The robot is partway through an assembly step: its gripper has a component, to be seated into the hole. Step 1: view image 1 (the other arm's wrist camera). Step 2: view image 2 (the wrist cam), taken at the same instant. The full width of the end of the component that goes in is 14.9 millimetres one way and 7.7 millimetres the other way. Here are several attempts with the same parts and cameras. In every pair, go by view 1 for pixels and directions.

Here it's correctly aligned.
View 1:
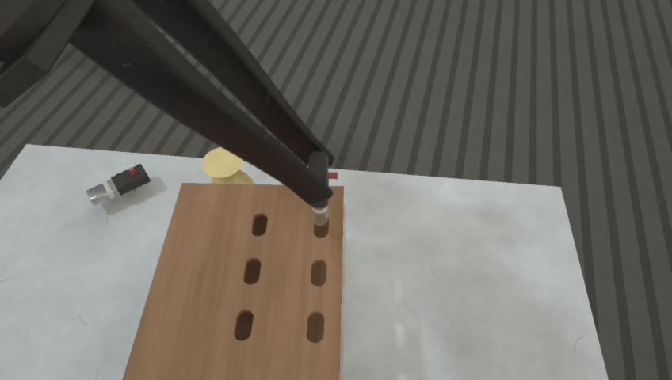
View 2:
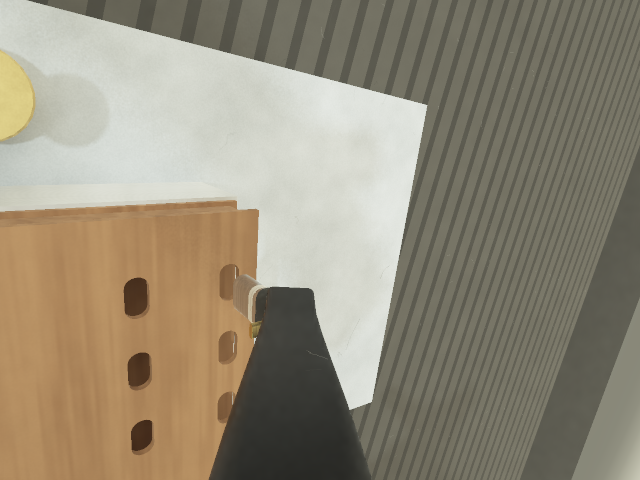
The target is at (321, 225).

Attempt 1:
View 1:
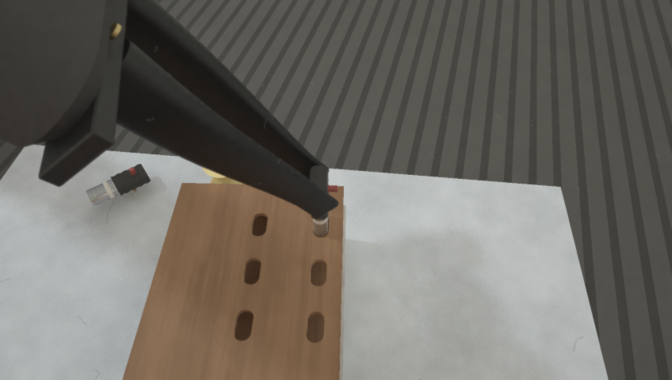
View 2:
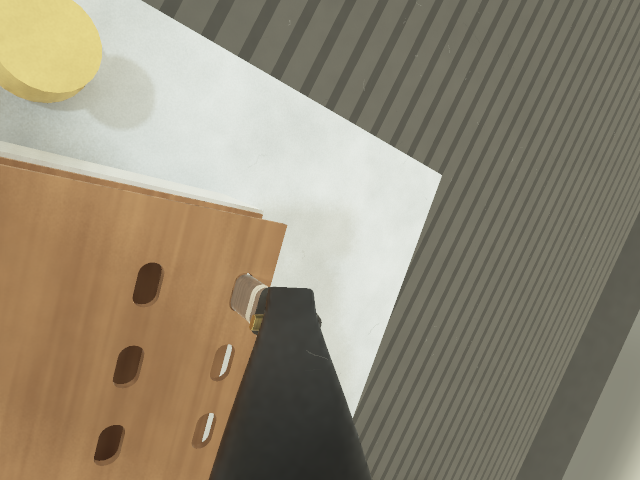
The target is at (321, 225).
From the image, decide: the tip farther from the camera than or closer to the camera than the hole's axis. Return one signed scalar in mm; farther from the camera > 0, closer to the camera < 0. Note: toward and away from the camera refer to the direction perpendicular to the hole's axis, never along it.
0
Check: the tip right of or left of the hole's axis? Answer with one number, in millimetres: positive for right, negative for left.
0
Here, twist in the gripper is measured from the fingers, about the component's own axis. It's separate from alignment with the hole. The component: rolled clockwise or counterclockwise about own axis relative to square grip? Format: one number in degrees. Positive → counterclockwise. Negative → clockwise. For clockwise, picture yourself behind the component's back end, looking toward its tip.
-15
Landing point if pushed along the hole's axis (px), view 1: (321, 225)
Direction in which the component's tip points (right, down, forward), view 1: [0.00, 0.61, 0.80]
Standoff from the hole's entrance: 0 mm

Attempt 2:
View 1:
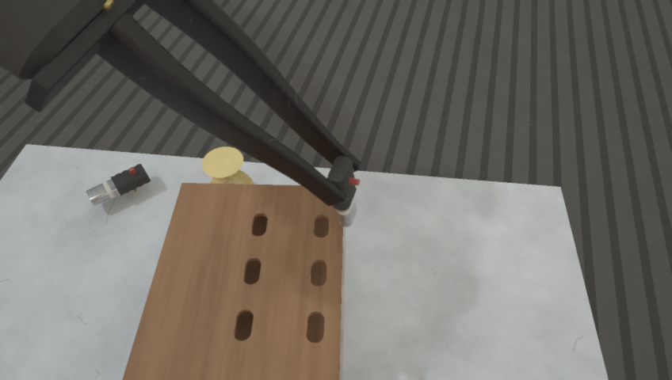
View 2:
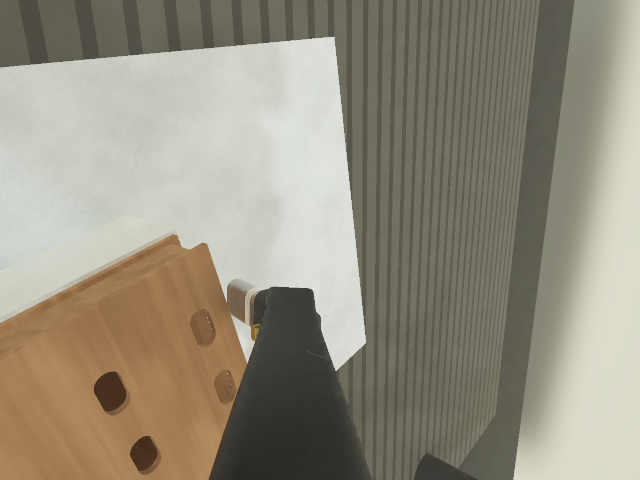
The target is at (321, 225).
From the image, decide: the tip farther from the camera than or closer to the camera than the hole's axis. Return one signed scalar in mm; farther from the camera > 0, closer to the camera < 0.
5
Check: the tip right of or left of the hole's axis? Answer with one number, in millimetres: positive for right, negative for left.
16
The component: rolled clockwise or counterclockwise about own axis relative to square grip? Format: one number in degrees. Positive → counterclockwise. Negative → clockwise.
0
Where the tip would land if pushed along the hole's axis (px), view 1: (348, 218)
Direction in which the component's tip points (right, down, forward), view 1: [0.12, 0.60, 0.79]
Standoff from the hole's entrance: 2 mm

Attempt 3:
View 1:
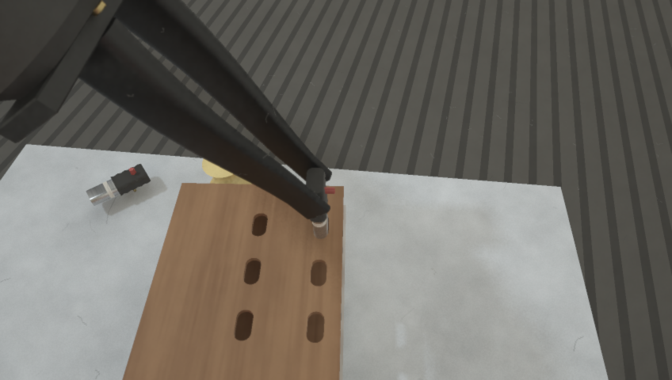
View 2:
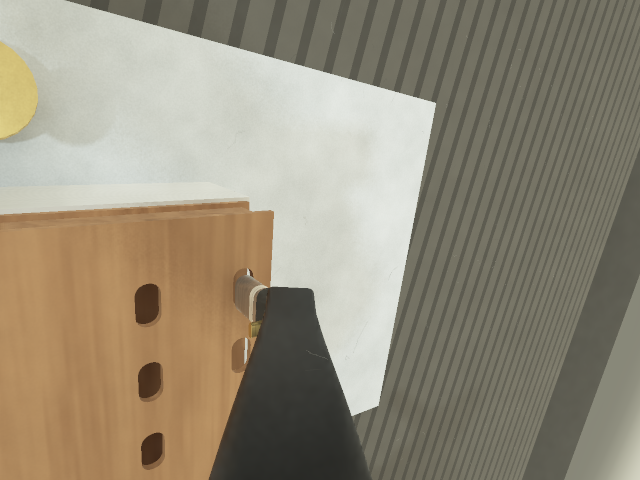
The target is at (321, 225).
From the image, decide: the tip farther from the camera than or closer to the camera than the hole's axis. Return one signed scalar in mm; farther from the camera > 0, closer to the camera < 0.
-2
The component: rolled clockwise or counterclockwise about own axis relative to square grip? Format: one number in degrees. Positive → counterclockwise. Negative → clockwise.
0
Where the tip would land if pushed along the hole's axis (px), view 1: (321, 228)
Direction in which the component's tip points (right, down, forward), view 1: [0.05, 0.62, 0.79]
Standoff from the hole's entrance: 0 mm
